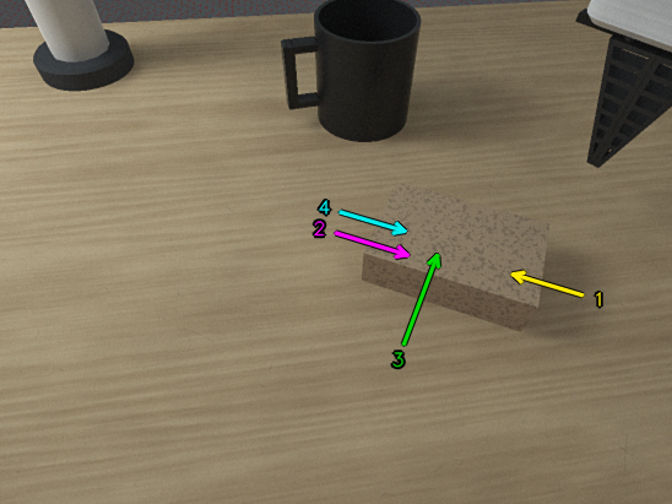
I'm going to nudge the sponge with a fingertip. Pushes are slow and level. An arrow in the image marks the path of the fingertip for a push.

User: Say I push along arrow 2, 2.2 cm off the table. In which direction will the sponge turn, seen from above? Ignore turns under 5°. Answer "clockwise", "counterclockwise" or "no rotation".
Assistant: counterclockwise

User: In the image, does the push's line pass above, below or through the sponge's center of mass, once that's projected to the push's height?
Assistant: Below it

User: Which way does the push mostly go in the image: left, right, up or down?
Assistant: right
